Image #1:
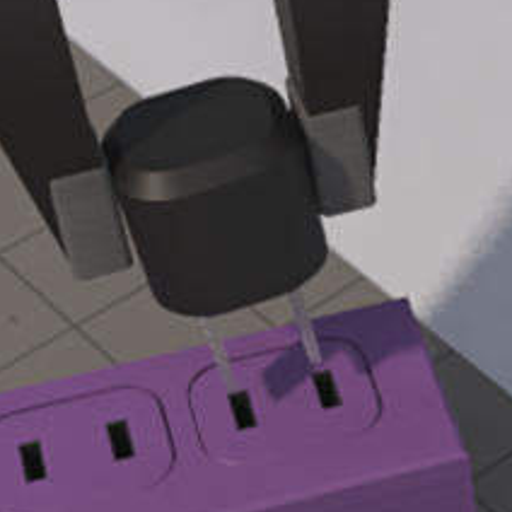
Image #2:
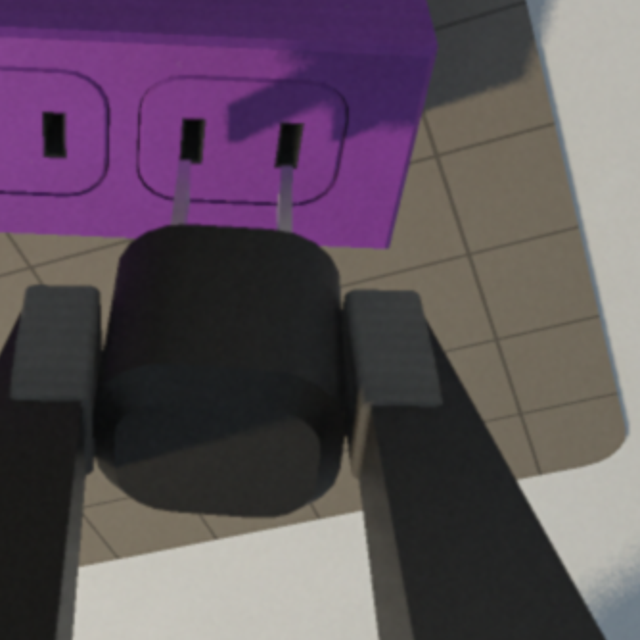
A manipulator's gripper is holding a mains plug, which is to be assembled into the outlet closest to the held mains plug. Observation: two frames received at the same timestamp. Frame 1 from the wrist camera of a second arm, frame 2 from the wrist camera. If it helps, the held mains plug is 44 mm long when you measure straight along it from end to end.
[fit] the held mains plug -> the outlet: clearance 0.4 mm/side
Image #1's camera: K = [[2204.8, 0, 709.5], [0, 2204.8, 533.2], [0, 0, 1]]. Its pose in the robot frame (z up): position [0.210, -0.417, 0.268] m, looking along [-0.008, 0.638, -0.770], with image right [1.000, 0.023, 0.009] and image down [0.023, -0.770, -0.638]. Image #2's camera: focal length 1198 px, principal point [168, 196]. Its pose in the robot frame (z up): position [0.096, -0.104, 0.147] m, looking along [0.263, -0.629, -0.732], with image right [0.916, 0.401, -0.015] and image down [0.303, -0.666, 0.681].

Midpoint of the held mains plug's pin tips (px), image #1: [270, 365]
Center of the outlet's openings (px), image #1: [284, 399]
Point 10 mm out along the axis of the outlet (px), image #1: [275, 352]
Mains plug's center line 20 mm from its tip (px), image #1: [237, 262]
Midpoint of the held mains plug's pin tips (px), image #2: [234, 181]
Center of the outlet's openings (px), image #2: [240, 143]
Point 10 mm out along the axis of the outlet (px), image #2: [243, 195]
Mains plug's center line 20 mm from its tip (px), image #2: [227, 291]
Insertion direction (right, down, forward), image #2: [0.01, -0.68, 0.73]
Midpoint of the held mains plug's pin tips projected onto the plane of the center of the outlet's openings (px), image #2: [233, 142]
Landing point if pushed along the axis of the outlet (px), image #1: [277, 400]
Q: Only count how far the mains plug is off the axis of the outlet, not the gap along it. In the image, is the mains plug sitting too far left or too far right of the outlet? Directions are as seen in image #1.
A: Left
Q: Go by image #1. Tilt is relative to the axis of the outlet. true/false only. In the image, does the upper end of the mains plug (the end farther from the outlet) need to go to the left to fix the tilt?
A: false
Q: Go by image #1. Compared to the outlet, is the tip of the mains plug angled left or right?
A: Right.
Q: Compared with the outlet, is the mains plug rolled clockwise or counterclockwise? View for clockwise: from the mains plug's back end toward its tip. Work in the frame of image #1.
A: Counterclockwise
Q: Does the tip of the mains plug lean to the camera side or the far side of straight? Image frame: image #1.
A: It leans to the camera side, by 3°.
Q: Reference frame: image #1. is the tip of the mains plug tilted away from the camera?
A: no
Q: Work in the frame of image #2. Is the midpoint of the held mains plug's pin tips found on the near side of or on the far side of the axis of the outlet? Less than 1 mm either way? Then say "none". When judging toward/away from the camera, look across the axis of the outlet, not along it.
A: none
